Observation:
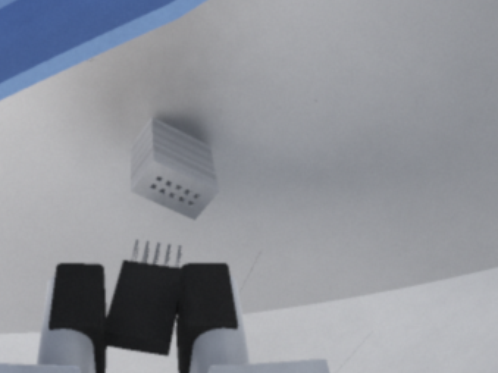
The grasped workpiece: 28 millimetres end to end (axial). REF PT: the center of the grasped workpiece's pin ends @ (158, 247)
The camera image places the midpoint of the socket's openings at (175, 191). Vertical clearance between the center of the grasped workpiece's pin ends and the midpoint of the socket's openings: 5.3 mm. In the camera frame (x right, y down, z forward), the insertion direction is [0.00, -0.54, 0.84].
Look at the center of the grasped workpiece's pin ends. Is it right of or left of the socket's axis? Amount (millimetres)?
4.7 mm left
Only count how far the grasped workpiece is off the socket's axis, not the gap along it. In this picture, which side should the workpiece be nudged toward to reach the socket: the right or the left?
It should be nudged toward the right.
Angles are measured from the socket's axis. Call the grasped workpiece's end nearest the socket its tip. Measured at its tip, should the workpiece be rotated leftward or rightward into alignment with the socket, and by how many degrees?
Leftward, 12°
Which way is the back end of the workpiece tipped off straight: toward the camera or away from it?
The back end is tipped away from the camera.
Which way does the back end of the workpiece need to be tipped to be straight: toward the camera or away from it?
The back end needs to be tipped toward the camera.
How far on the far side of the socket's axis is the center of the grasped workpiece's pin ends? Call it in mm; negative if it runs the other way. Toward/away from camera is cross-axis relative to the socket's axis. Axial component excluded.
12.3
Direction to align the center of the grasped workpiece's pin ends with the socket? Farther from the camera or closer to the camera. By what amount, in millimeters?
12.3 mm closer
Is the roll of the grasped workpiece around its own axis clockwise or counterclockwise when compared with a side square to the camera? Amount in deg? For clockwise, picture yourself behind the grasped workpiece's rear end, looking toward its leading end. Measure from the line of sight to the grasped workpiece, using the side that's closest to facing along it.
7° counterclockwise
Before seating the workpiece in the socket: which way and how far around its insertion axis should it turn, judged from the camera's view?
clockwise 30°
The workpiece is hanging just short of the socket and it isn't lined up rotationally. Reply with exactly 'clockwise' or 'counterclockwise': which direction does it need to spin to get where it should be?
clockwise
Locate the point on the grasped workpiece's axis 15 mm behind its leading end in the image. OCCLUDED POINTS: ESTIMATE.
(147, 296)
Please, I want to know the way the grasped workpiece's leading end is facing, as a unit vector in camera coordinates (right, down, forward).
[0.20, -0.58, 0.79]
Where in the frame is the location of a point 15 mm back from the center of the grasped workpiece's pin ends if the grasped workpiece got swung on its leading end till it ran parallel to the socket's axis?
(161, 295)
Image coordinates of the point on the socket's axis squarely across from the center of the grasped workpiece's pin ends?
(176, 206)
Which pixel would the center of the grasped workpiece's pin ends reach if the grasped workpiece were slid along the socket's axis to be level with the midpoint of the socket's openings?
(158, 232)
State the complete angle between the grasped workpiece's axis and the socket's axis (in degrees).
12
